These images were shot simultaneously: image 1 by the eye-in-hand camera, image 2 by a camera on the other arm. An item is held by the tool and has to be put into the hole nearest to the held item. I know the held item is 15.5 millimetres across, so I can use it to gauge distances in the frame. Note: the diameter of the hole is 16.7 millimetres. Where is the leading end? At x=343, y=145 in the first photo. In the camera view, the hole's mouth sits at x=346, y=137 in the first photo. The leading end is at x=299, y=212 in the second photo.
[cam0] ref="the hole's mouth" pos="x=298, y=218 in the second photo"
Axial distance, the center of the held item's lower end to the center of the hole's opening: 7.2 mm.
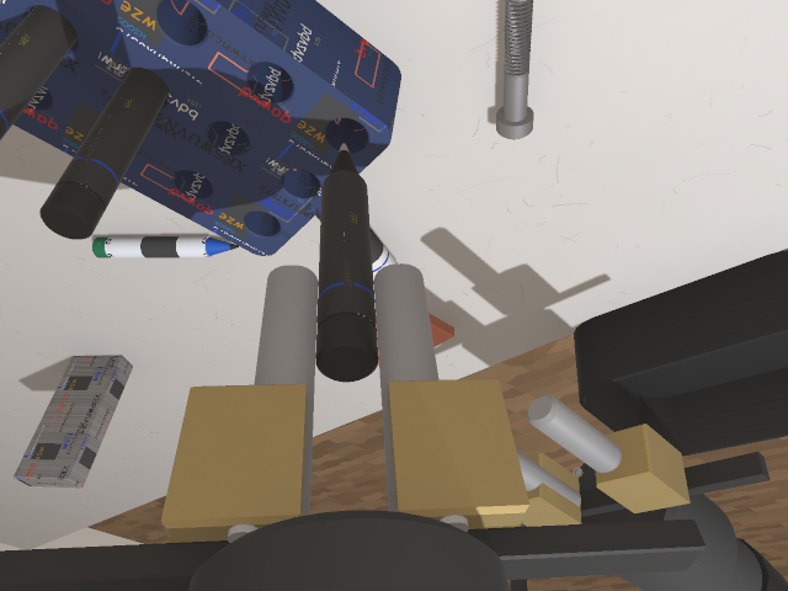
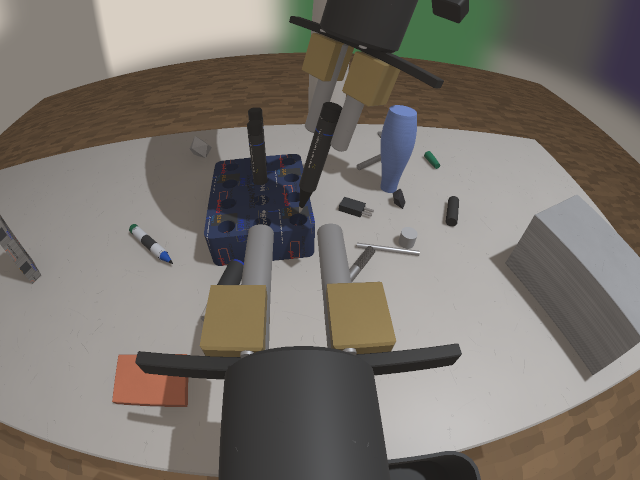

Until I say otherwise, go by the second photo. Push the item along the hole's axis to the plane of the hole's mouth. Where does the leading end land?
x=299, y=217
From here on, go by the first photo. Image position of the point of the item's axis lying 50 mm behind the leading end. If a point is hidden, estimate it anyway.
x=345, y=224
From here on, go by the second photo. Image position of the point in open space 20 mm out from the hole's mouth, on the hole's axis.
x=297, y=202
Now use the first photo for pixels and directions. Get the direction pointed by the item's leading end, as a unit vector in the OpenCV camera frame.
[-0.07, -0.68, 0.73]
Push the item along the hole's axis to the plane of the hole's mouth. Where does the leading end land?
x=346, y=133
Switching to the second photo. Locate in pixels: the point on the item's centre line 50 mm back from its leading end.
x=313, y=168
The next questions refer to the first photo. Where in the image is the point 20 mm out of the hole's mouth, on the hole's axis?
x=338, y=172
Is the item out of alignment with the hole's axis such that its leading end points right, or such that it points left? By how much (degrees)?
left, 7.1 degrees
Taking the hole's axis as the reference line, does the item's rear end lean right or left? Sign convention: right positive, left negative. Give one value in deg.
7.1
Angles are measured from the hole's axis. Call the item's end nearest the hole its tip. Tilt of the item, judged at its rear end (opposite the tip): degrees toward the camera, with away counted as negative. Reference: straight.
12.0°
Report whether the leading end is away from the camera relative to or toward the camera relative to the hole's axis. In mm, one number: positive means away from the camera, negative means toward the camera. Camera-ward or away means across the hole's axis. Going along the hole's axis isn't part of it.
-2
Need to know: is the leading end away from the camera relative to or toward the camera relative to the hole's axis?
toward
